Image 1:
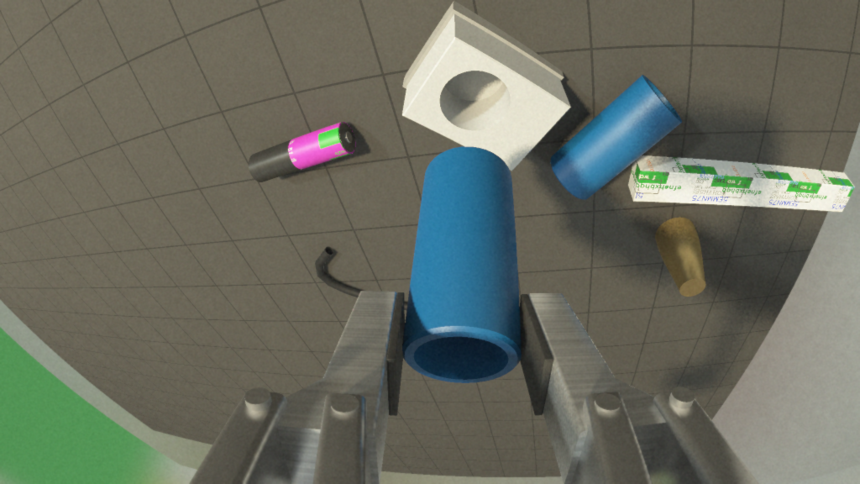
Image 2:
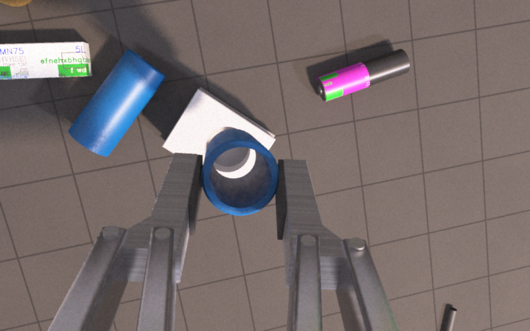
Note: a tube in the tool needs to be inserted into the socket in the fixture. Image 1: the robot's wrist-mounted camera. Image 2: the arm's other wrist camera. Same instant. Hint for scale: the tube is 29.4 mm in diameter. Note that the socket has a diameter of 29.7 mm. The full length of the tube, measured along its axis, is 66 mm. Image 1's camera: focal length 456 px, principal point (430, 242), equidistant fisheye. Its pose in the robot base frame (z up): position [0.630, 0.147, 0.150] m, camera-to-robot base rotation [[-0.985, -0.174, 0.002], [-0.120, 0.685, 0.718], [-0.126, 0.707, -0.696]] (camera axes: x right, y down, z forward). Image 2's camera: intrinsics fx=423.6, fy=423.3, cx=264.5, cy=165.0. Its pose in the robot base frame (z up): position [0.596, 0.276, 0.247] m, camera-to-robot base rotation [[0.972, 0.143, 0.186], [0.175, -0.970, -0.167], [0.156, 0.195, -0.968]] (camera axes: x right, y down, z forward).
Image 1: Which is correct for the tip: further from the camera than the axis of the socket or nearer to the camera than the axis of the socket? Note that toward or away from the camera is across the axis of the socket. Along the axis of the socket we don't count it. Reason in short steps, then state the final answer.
Tip at (468, 181), socket at (475, 101)
Gap along the axis ≈ 49.7 mm
Pushed straight in, it lands at (465, 104)
Its miss has a component of 2.7 px further from the camera
Scale that way ≈ 2.02 px/mm
Offset = 2.7 / 2.02 = 1.3 mm
Answer: further

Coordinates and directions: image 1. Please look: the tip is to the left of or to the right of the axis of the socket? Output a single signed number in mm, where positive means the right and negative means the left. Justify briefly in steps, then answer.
Tip at (468, 181), socket at (475, 101)
Gap along the axis ≈ 49.7 mm
Pushed straight in, it lands at (465, 104)
Its miss has a component of 10.1 px to the left
Scale that way ≈ 2.39 px/mm
Offset = 10.1 / 2.39 = 4.2 mm
Answer: -4.2

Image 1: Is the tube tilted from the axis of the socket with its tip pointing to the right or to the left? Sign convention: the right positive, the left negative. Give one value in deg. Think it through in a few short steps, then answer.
Tip at (468, 181)
50 mm back along its center line: (463, 306)
If it were straight, that would be at (471, 306)
The difference has a component of 7.8 px to the left
At about 3.8 px/mm, that's 7.8 / 3.8 = 2.1 mm
Its tail end leans asin(2.1 / 50) = 2° that way, so its tip points to the right
Answer: 2
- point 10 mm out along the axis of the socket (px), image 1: (476, 114)
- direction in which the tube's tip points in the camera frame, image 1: [0.08, -0.75, 0.66]
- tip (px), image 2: (233, 156)
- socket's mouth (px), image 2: (227, 149)
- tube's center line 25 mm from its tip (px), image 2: (235, 163)
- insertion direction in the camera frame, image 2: [-0.07, -0.14, 0.99]
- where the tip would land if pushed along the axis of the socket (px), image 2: (233, 147)
